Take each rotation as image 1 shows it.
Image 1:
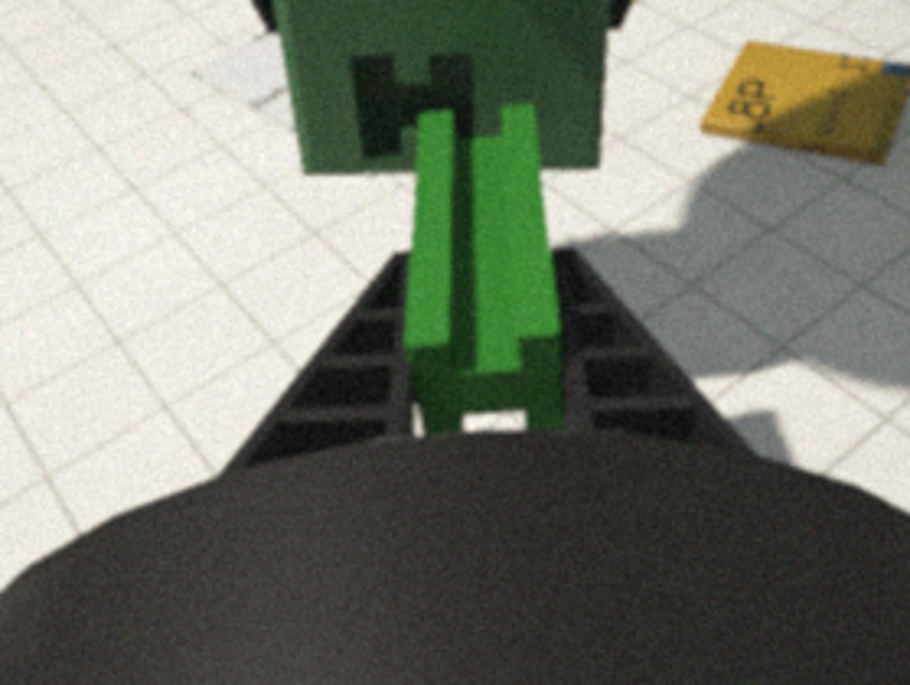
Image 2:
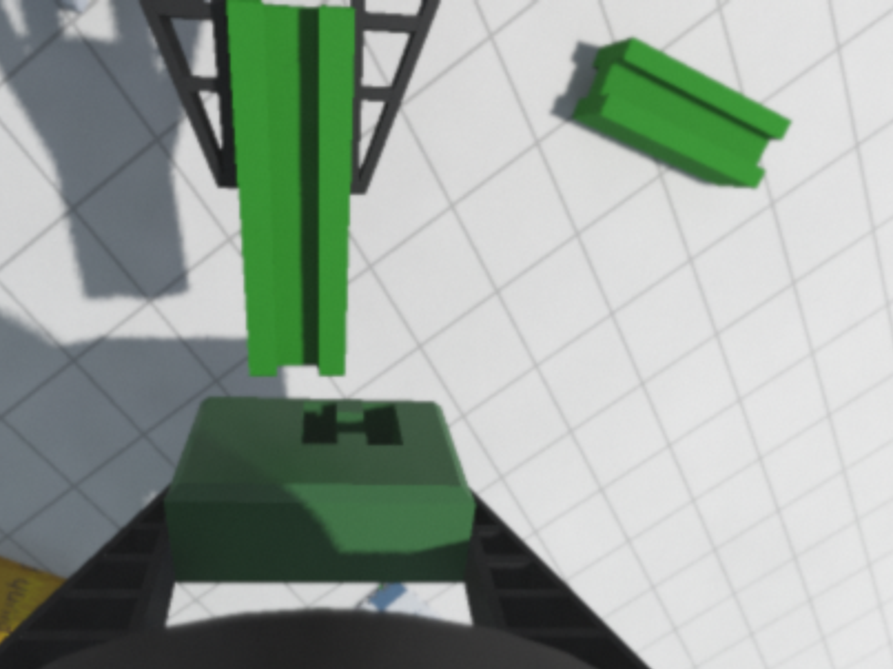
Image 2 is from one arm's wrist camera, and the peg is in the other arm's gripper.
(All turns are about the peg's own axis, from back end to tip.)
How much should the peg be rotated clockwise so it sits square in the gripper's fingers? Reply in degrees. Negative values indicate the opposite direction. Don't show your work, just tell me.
4
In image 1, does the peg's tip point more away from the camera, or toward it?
away
